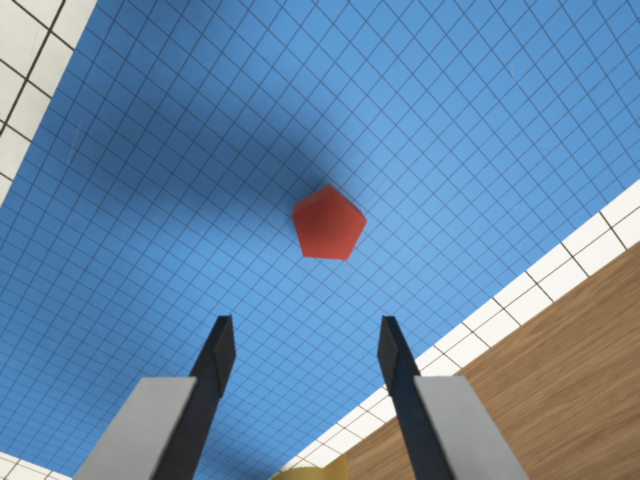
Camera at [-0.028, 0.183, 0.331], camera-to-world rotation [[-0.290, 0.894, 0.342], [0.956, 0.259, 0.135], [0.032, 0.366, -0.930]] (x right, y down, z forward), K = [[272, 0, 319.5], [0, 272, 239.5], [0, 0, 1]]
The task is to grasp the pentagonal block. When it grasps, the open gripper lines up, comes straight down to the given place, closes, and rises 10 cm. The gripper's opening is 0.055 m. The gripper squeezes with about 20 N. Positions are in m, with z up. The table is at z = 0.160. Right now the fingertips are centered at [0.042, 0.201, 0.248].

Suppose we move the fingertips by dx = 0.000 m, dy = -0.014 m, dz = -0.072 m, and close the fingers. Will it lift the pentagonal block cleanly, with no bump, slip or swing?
No.
